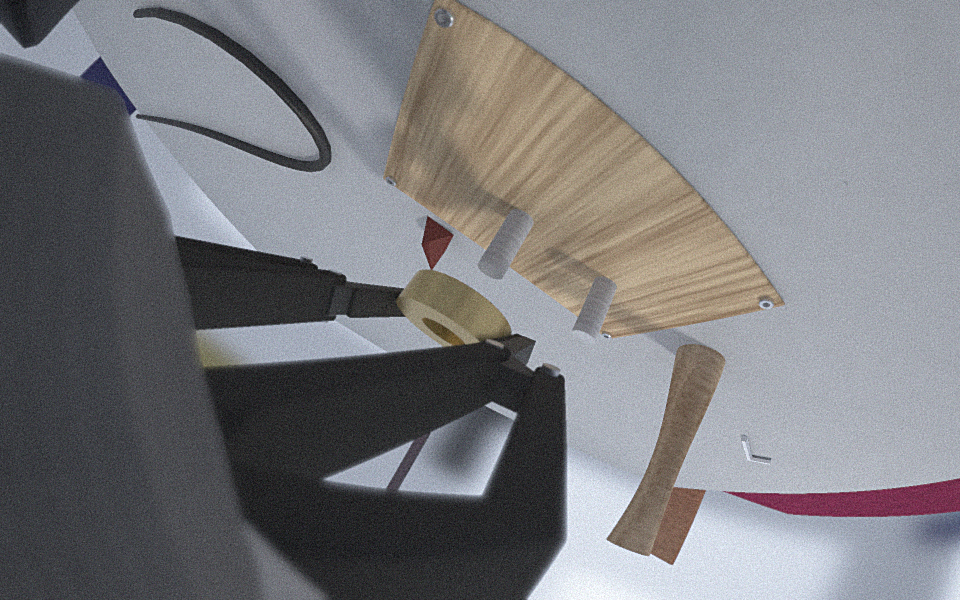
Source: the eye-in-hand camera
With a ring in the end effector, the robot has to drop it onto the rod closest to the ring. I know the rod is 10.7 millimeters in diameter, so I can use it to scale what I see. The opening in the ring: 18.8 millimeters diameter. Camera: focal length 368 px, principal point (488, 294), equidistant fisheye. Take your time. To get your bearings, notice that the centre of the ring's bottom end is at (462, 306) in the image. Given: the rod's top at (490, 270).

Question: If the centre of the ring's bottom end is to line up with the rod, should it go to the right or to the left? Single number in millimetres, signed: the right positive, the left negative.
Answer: 2.1
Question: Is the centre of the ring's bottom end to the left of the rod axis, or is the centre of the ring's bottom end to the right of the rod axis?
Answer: left
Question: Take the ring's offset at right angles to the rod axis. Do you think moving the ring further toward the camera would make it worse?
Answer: No
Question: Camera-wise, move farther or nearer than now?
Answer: Nearer
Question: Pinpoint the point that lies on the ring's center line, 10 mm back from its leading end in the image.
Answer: (447, 328)
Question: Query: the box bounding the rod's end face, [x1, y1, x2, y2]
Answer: [477, 261, 502, 279]
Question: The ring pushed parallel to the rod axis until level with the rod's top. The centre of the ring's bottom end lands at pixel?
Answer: (482, 272)
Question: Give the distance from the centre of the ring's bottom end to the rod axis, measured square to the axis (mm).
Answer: 5.3
